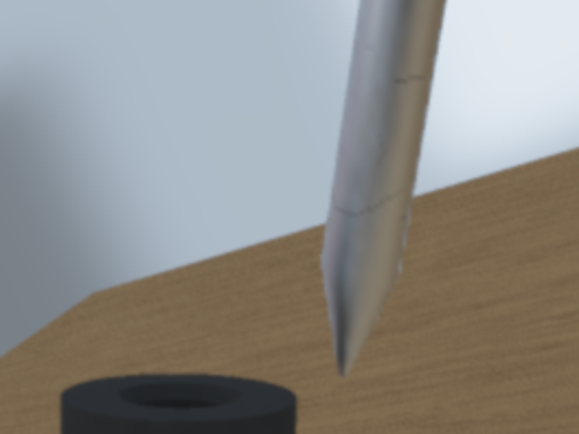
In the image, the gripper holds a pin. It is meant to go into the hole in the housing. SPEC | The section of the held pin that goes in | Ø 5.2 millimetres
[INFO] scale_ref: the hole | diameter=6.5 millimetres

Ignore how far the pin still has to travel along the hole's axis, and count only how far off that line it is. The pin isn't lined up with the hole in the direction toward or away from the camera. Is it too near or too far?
Too far

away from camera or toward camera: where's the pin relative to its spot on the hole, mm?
away from camera, 3 mm

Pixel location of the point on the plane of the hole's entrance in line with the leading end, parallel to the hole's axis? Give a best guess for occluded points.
[343, 389]

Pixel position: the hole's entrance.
[178, 394]

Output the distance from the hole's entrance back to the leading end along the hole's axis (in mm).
1 mm

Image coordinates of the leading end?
[343, 374]

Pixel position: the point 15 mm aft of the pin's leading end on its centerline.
[376, 163]

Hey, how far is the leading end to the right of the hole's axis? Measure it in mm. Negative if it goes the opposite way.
11

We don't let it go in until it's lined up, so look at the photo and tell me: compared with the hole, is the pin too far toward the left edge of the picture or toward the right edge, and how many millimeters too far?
Toward the right edge, 11 mm

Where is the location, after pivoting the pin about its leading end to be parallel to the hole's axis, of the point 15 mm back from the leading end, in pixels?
[347, 154]

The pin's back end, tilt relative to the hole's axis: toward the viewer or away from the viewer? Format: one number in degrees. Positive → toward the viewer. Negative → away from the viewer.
16

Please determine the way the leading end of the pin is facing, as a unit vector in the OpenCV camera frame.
[-0.10, 0.94, 0.33]

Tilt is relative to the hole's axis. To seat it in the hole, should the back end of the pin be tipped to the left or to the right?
left
